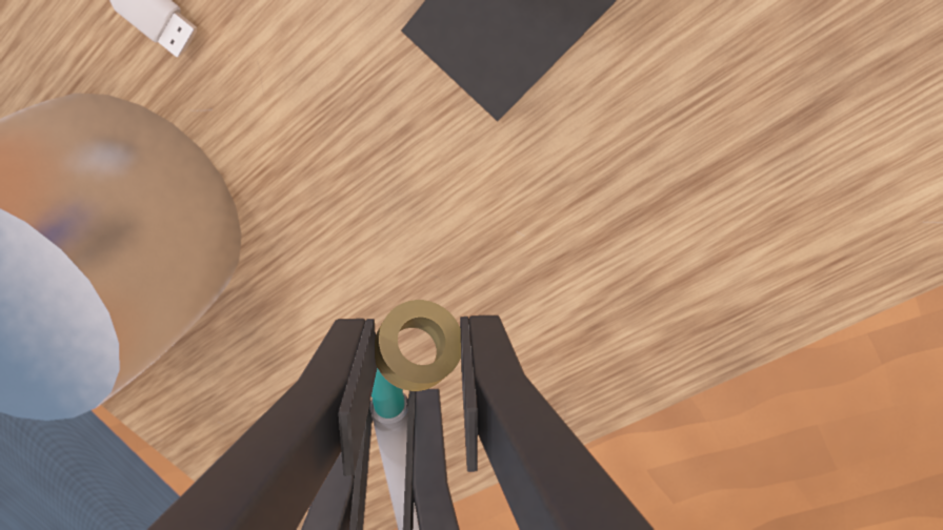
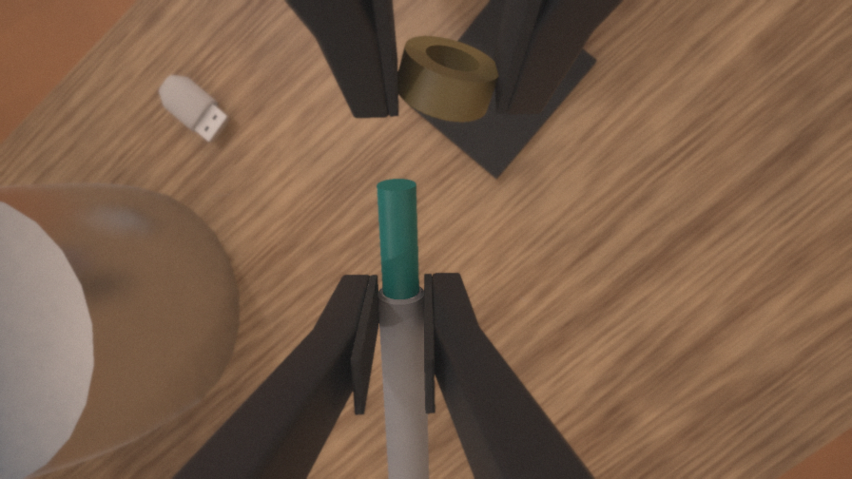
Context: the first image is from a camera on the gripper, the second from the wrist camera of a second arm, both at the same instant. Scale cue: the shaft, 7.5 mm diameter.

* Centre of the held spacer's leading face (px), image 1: (413, 350)
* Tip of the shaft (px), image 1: (380, 357)
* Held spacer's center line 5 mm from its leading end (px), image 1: (419, 343)
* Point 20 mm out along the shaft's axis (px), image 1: (371, 305)
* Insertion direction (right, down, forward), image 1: [-0.01, 0.62, 0.79]
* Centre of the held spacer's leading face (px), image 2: (440, 97)
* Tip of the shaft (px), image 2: (396, 184)
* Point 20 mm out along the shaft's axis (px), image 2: (391, 76)
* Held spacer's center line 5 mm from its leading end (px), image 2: (449, 69)
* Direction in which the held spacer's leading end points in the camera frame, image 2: [-0.26, 0.75, 0.61]
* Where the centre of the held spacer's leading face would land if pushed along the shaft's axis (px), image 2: (442, 199)
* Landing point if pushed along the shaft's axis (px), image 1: (418, 393)

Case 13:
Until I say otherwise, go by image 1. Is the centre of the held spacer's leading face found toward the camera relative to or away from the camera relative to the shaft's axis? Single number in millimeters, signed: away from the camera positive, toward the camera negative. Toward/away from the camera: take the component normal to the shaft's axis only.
-10.3

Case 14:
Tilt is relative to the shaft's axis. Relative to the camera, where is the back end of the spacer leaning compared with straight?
Toward the camera

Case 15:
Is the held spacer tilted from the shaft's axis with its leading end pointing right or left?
Left

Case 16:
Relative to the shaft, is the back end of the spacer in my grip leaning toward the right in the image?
Yes
